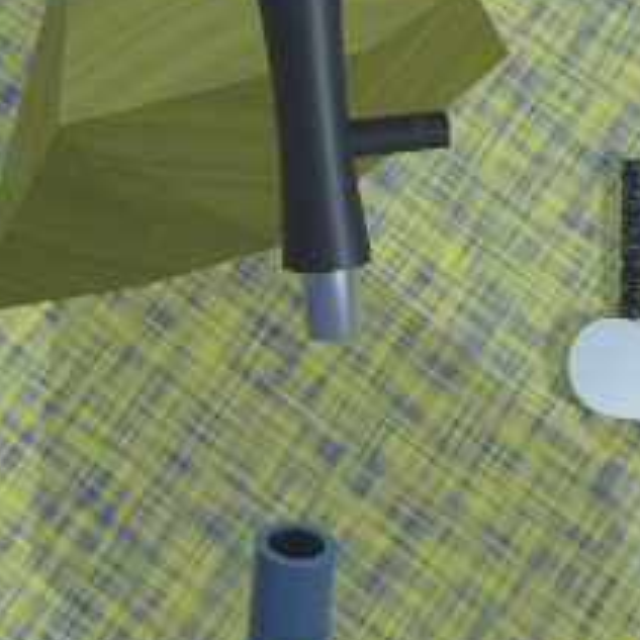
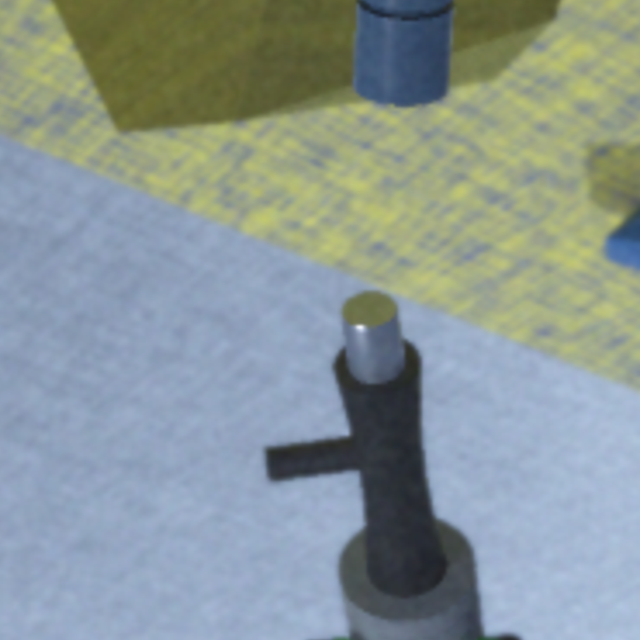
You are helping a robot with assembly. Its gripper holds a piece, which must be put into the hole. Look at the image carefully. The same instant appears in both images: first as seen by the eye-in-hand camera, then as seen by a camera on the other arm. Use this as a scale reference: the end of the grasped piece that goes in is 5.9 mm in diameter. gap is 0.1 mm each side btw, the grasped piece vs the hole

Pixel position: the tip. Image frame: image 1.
(334, 333)
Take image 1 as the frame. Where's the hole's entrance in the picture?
(295, 543)
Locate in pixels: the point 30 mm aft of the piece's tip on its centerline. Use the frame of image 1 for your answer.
(304, 41)
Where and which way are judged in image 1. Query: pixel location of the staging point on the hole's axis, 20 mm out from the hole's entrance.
(310, 370)
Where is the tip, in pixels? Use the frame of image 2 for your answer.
(368, 308)
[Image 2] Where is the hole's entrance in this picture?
(401, 86)
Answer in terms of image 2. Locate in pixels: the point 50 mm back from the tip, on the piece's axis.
(416, 631)
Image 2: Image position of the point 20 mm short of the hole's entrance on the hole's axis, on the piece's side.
(391, 272)
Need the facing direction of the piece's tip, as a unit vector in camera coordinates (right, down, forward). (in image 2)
[-0.16, -0.79, -0.59]
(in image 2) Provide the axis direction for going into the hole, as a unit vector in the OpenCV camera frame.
[0.00, -0.89, -0.46]
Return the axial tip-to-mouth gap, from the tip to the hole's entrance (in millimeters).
24.2 mm
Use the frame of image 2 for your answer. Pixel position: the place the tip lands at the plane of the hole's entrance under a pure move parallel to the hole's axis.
(378, 86)
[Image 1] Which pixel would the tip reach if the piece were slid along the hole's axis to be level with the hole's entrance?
(315, 544)
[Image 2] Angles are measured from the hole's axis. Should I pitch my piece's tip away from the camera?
Yes.
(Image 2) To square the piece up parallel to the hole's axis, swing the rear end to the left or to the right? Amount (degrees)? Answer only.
Left, 8°
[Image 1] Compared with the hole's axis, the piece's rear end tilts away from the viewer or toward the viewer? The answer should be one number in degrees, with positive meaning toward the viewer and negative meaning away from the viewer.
-8
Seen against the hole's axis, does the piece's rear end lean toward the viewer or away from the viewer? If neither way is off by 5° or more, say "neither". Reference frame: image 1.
Away
